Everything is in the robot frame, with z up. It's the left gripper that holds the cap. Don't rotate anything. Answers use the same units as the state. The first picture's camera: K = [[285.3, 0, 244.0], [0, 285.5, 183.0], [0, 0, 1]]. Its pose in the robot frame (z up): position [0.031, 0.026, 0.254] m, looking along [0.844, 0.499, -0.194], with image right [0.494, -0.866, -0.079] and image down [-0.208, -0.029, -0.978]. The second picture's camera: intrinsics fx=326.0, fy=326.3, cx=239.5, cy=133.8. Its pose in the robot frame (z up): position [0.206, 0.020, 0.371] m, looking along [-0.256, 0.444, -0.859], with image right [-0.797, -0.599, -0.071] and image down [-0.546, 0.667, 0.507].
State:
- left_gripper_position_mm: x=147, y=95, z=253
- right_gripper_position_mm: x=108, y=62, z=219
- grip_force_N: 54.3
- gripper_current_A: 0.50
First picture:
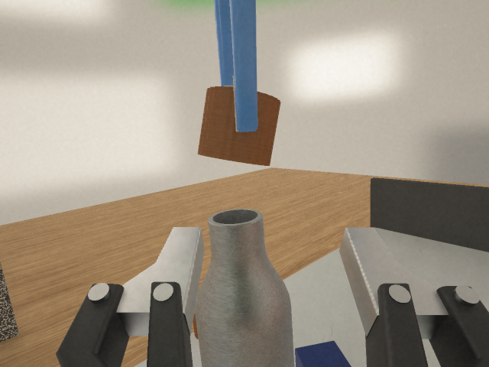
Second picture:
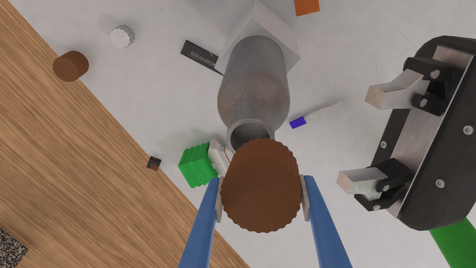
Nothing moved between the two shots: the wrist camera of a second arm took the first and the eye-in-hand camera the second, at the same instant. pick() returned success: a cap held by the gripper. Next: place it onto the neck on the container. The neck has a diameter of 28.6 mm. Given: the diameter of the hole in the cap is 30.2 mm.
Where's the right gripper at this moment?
x=108, y=62, z=219
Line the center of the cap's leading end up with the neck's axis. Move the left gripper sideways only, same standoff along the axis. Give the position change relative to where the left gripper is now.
x=6, y=6, z=0
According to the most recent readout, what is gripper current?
0.50 A
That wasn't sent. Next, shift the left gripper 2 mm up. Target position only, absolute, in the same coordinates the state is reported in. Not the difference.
x=147, y=95, z=255
